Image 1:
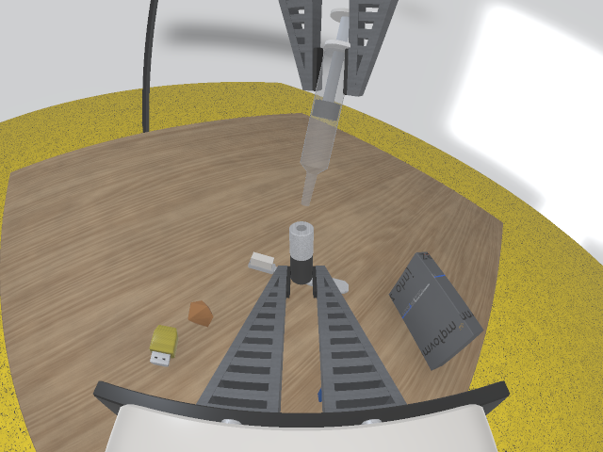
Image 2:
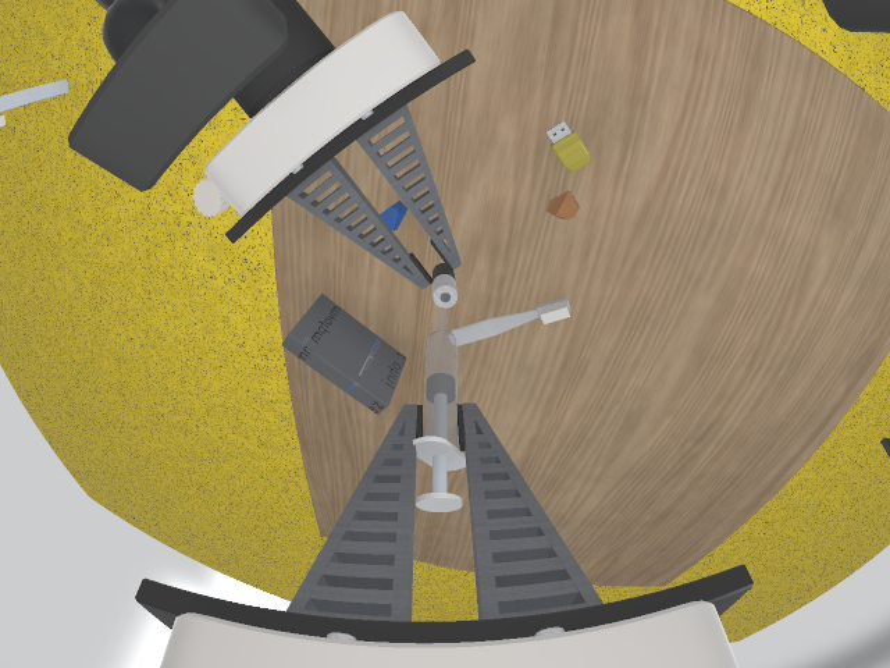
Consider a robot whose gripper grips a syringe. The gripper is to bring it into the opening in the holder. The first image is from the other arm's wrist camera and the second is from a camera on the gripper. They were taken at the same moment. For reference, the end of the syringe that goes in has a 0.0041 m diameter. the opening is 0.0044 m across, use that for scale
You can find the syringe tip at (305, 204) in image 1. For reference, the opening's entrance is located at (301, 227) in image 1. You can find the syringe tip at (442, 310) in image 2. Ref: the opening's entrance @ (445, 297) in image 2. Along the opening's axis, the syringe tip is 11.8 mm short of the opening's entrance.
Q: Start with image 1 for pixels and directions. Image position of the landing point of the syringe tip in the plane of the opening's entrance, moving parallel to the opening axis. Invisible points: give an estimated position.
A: (304, 229)

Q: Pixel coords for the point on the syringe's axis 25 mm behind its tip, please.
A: (319, 141)

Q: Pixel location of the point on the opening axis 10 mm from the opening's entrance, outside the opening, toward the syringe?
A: (301, 207)

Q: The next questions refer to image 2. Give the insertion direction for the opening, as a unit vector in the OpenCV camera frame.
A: [-0.03, -0.48, 0.88]

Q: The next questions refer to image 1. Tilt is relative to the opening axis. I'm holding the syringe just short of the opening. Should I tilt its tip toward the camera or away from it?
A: Away from the camera.

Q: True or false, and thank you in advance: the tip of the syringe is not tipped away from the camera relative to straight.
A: True

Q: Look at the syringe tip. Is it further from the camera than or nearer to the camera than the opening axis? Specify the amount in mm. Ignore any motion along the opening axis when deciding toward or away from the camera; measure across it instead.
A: 0.8 mm nearer

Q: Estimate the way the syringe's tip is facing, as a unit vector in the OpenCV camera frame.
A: [-0.20, 0.91, 0.36]

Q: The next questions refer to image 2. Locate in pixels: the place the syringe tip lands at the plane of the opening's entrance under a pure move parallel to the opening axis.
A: (441, 297)

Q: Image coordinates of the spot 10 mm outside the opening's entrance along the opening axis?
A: (446, 307)

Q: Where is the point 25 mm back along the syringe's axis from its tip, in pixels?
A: (441, 360)

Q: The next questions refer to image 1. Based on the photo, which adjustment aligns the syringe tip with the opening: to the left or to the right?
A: left

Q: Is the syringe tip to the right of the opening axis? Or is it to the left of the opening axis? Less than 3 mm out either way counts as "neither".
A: neither

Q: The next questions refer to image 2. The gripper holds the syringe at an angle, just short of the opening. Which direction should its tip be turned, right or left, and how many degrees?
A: Left, 3 degrees

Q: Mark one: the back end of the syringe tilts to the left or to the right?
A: left
